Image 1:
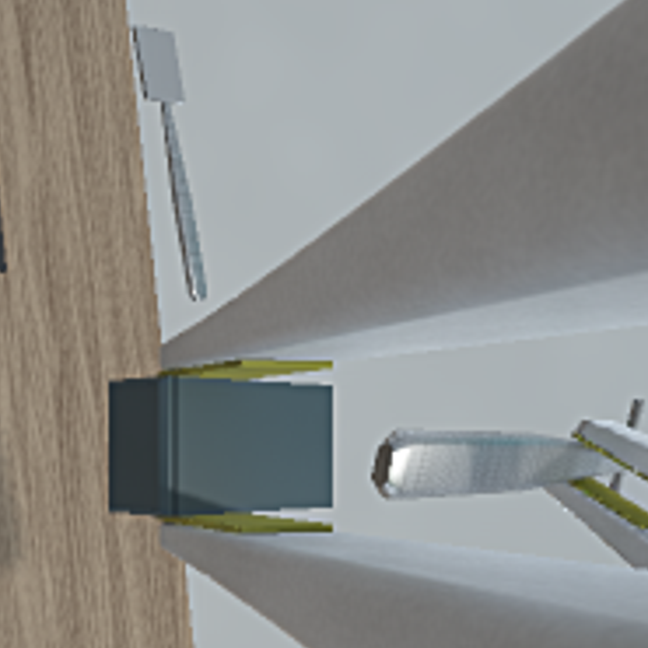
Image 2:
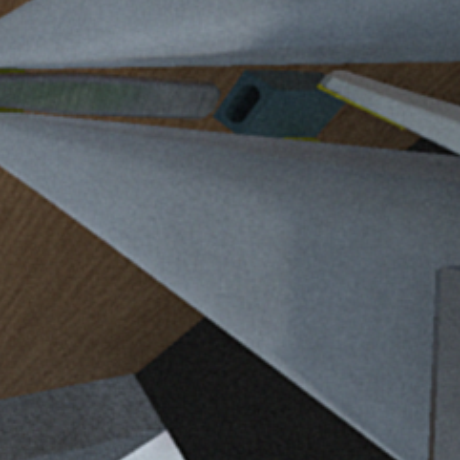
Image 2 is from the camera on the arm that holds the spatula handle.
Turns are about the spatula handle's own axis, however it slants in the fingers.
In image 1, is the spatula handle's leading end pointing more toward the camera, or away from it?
Toward
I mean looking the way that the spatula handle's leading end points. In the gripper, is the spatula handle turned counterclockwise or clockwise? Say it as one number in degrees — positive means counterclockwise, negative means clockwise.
-20
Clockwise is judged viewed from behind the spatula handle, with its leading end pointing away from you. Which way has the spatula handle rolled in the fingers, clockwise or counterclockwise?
Clockwise
